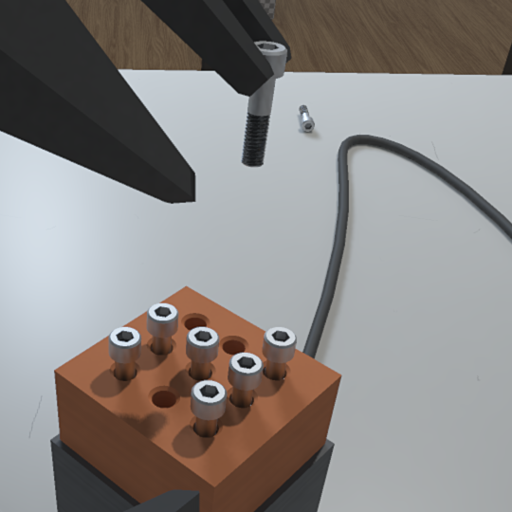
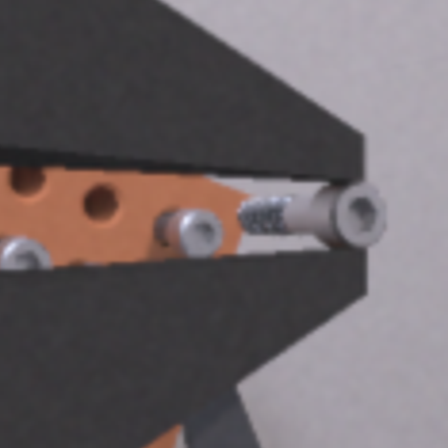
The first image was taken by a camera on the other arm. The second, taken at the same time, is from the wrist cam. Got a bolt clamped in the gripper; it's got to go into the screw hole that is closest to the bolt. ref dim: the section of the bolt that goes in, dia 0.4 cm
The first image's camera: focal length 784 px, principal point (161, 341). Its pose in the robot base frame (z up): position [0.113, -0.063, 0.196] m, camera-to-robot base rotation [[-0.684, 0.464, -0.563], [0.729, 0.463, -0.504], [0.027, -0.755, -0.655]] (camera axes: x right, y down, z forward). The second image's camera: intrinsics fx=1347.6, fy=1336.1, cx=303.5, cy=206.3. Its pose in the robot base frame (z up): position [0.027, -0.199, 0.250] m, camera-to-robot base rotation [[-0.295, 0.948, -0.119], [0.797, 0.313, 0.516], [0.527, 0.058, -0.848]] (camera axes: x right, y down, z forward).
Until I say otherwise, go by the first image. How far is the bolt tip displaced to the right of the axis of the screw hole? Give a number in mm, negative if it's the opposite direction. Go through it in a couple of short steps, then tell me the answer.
Tip at (252, 162), screw hole at (234, 345)
Gap along the axis ≈ 40.0 mm
Pushed straight in, it lands at (232, 340)
Its miss has a component of 2.4 px to the left
Scale that way ≈ 4.96 px/mm
Offset = 2.4 / 4.96 = 0.5 mm
Answer: -0.5

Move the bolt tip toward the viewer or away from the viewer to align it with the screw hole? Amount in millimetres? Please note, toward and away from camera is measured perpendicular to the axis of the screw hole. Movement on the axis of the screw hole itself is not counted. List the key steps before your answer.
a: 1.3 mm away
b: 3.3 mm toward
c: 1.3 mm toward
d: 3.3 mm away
The first image: tip at (252, 162), screw hole at (234, 345)
The second image: tip at (254, 216), screw hole at (103, 205)
Let g be the gap along the axis, d the offset away from the first image's camera, and s the offset to the right in the first image
s ≈ -0.5 mm
In the first image it looks 31.1 mm out along the axis: 0.76 g + 0.65 d = 31.1
In the second image it looks -1.0 mm across the axis (down is positive): -0.91 d - 0.41 s = -1.0
Solving: g = 39.8 mm, d = 1.3 mm
Answer: c

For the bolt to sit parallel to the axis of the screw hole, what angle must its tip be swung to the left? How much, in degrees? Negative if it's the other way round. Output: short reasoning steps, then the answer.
Tip at (252, 162)
10 mm back along its center line: (259, 105)
If it were straight, that would be at (258, 106)
The difference has a component of 1.1 px to the right
At about 6.21 px/mm, that's 1.1 / 6.21 = 0.2 mm
Its tail end leans asin(0.2 / 10) = 1° that way, so its tip points to the left
Answer: -1

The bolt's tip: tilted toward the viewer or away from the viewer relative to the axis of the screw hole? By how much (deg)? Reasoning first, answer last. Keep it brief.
Tip at (252, 162)
10 mm back along its center line: (259, 105)
If it were straight, that would be at (258, 106)
The difference has a component of 1.8 px away from the viewer
At about 2.62 px/mm, that's 1.8 / 2.62 = 0.7 mm
Its tail end leans asin(0.7 / 10) = 4° that way, so its tip points toward the viewer
Answer: Toward, 4°

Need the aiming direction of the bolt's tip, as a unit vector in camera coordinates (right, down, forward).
[-0.05, 0.80, 0.60]

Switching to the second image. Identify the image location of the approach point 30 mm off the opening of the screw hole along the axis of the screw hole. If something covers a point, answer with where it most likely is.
(214, 220)

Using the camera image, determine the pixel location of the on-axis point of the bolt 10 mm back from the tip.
(306, 215)

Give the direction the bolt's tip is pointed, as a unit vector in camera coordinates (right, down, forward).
[-0.53, 0.01, 0.85]

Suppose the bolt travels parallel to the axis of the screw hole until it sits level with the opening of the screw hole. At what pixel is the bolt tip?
(97, 196)
